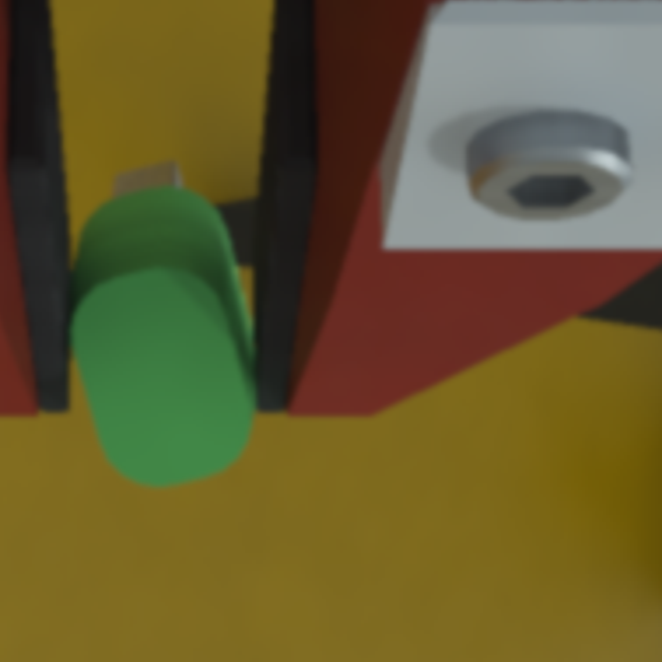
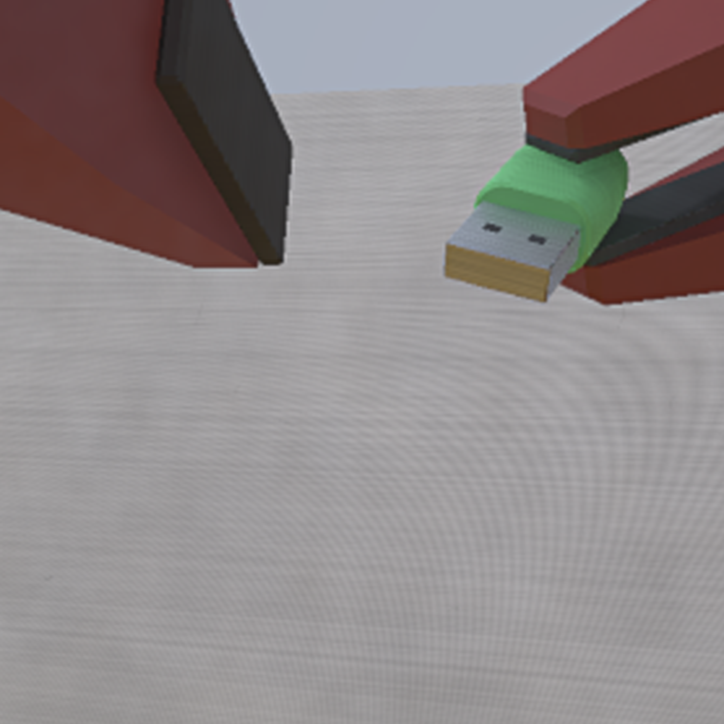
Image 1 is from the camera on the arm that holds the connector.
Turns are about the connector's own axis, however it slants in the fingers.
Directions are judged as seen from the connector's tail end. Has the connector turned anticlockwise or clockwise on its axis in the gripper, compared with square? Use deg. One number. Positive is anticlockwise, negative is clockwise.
15

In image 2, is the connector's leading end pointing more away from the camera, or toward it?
toward

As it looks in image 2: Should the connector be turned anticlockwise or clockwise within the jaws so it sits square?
anticlockwise

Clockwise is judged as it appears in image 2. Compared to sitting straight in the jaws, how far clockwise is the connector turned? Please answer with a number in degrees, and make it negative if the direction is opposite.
15

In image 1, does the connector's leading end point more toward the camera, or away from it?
away

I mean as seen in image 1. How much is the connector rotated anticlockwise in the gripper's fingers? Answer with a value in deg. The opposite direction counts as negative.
15
